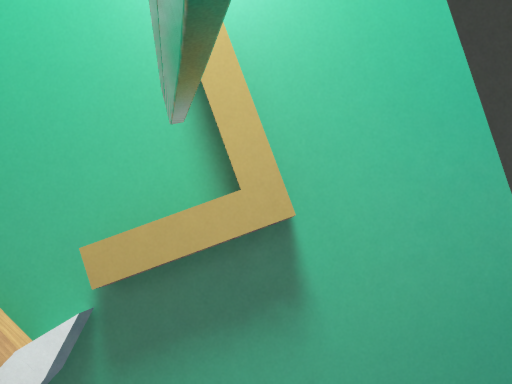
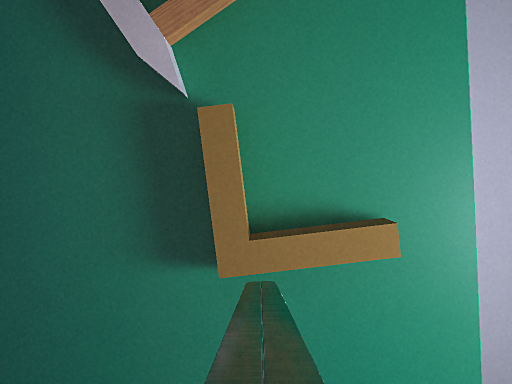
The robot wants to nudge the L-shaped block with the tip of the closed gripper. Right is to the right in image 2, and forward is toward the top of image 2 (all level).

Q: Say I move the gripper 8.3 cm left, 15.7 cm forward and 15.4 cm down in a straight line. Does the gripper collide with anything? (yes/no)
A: no
